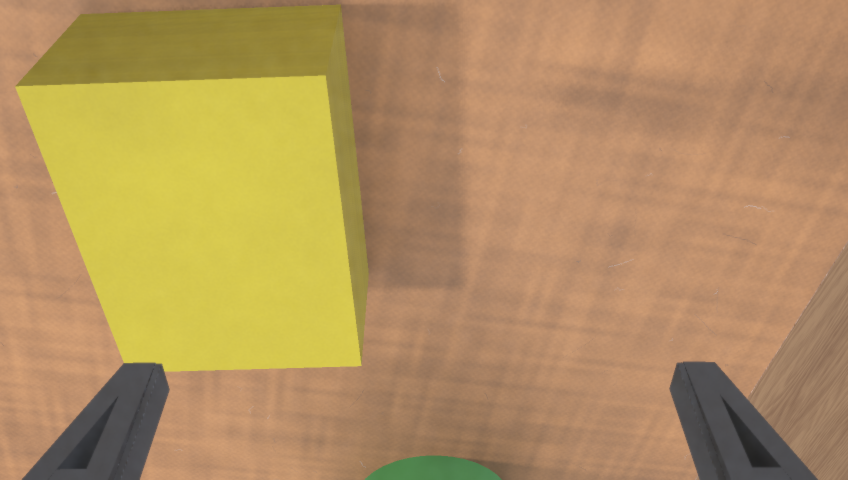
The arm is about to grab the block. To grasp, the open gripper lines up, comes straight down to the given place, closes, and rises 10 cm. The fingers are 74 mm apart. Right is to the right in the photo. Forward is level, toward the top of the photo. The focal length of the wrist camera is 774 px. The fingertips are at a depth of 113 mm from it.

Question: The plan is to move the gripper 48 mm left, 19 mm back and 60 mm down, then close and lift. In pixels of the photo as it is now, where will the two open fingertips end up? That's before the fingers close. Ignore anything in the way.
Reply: (38, 230) and (371, 230)

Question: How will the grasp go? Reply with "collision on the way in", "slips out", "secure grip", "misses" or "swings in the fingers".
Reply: secure grip

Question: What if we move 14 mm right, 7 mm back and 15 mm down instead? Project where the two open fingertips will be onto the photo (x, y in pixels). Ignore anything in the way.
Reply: (283, 335) and (726, 334)

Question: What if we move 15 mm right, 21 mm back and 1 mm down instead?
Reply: (288, 457) and (738, 455)

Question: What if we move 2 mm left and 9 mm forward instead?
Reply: (138, 333) and (668, 333)

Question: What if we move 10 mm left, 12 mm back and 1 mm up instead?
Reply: (115, 433) and (591, 432)

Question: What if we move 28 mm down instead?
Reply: (207, 254) and (631, 253)

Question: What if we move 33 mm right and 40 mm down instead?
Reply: (400, 215) and (795, 215)
